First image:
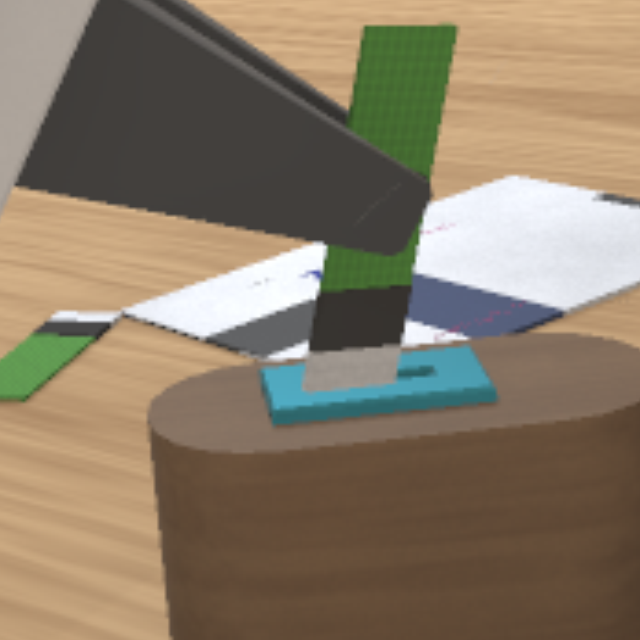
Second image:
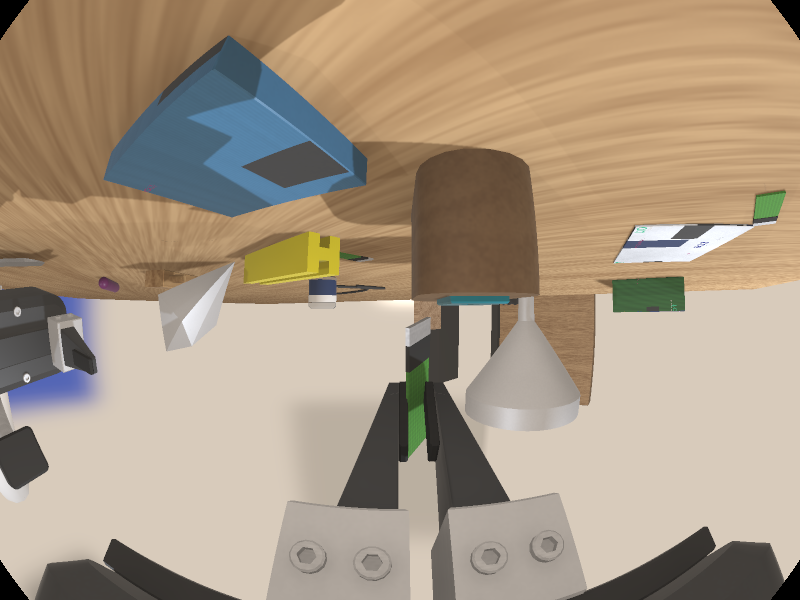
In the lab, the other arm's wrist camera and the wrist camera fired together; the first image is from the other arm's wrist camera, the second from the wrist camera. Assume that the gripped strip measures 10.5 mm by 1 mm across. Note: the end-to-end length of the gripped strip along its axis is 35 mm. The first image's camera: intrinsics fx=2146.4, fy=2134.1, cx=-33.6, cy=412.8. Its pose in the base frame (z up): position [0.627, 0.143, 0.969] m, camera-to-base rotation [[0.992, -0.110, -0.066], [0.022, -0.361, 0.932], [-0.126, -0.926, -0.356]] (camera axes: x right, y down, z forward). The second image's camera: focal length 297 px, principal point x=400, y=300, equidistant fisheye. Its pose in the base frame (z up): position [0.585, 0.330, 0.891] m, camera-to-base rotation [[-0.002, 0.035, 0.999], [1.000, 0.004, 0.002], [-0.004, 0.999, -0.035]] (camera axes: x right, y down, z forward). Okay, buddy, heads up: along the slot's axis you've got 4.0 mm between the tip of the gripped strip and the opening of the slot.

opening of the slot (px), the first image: x=373, y=376
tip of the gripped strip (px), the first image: x=348, y=386
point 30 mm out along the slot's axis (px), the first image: x=355, y=86
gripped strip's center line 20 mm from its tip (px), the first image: x=383, y=183
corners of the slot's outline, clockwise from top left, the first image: x=314, y=379, x=430, y=366, x=434, y=374, x=317, y=386
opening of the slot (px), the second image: x=468, y=304
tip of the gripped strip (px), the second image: x=418, y=322
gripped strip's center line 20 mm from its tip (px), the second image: x=417, y=401
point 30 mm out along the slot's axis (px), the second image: x=465, y=424
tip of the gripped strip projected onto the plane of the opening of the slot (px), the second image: x=419, y=304
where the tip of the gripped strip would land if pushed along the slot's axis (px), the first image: x=351, y=425

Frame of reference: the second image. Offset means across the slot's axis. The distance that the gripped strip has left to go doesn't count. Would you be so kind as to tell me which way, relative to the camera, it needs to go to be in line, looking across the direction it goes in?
Away from the camera

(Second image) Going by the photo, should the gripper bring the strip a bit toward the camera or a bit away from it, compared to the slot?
A bit away from the camera, 5.9 mm.

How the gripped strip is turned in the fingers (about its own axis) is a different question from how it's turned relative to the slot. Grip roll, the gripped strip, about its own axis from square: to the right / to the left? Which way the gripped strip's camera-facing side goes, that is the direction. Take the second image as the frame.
left

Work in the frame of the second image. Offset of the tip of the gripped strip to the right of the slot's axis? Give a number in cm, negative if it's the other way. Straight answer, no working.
-1.14

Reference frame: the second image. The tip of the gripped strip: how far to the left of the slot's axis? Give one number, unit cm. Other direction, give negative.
+1.14

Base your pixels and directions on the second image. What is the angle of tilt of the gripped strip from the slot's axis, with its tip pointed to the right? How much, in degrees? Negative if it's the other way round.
+1

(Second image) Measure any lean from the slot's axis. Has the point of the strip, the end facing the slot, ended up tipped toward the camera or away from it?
Toward the camera

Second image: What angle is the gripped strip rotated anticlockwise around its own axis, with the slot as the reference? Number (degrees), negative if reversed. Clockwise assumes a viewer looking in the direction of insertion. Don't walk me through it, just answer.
+30
